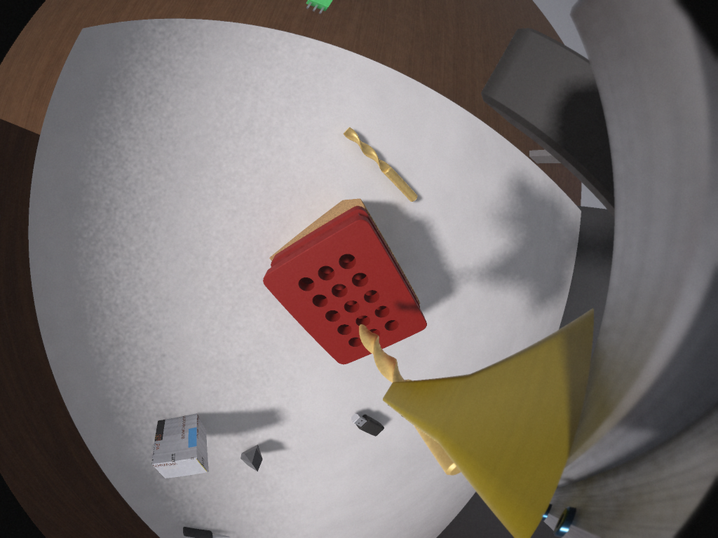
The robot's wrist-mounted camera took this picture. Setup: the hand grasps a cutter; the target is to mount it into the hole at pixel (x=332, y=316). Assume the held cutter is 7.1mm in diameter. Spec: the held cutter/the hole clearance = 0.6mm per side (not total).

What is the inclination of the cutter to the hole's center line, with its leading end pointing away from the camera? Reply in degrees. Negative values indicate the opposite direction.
14

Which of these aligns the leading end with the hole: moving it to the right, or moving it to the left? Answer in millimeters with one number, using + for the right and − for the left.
-14.9

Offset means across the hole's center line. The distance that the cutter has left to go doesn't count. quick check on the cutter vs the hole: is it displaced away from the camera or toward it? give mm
toward the camera, 16.0 mm

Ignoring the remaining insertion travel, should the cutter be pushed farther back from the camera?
Yes.
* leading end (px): [364, 330]
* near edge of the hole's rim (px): [332, 310]
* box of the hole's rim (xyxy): [325, 310, 340, 321]
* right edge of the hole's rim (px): [340, 315]
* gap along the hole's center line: 29.8 mm
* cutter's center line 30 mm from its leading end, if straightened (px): [371, 388]
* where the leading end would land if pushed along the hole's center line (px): [359, 291]
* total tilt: 19°
